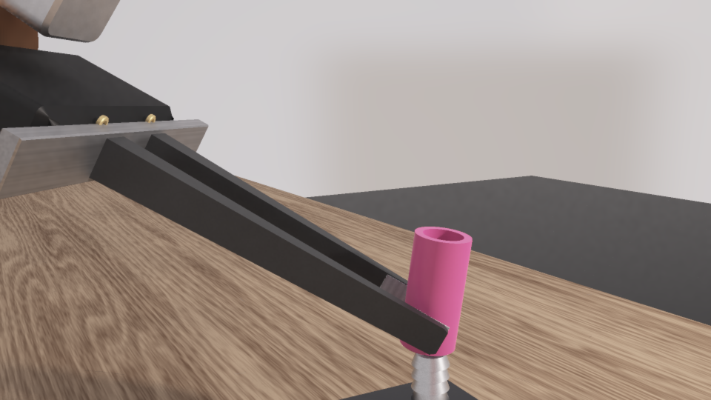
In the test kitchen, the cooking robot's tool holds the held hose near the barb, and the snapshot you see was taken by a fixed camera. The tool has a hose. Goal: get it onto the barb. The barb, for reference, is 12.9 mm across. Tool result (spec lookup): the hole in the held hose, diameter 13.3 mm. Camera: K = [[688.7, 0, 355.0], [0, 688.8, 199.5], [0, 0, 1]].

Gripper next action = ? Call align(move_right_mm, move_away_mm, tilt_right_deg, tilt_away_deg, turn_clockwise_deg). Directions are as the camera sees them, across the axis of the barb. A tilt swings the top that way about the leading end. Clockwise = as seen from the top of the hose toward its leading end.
align(1.2, 0.9, -7, 2, 0)
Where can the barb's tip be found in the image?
(430, 352)
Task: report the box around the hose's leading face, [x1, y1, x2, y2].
[399, 332, 454, 356]
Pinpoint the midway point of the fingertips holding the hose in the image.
(443, 330)
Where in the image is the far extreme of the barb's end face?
(430, 347)
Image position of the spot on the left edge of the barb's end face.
(415, 352)
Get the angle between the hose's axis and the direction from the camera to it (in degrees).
66.3 deg
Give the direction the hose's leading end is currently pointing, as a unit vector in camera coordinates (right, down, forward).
[-0.11, 0.97, 0.22]
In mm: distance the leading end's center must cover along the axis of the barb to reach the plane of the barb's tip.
3.3 mm
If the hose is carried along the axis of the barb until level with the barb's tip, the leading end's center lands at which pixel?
(427, 353)
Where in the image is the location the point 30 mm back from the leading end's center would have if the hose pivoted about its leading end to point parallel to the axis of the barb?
(428, 256)
